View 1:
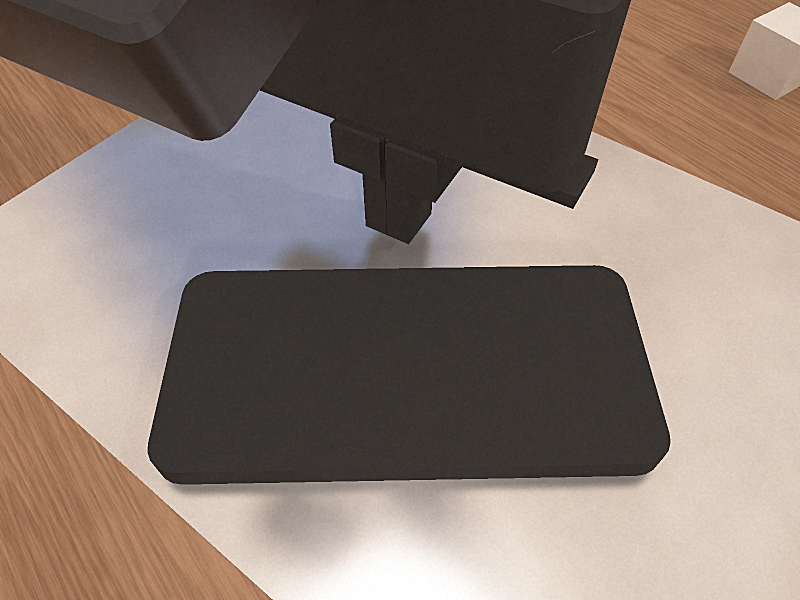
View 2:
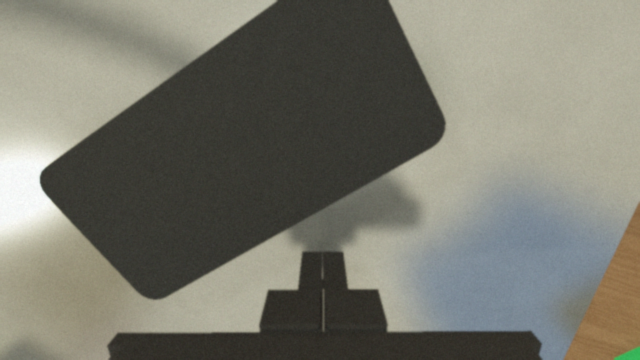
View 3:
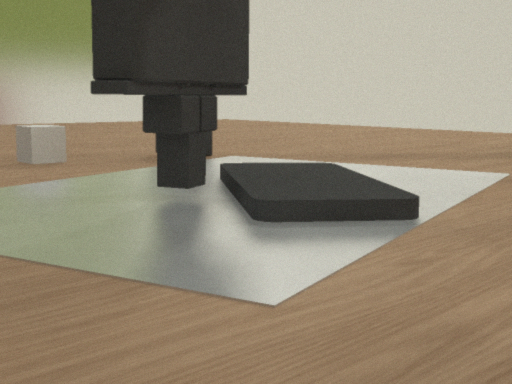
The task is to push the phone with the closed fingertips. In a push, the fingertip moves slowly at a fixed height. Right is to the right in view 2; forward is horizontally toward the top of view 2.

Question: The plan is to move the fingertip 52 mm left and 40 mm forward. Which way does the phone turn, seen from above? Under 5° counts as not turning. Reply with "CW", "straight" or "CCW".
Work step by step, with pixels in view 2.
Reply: The push goes from [322, 268] to [205, 190].
In view 2, it goes mostly left.
The center of mass is at [238, 154].
The push's line passes below the center of mass.
Pushing left, below the center of mass, turns it clockwise.
Answer: CW
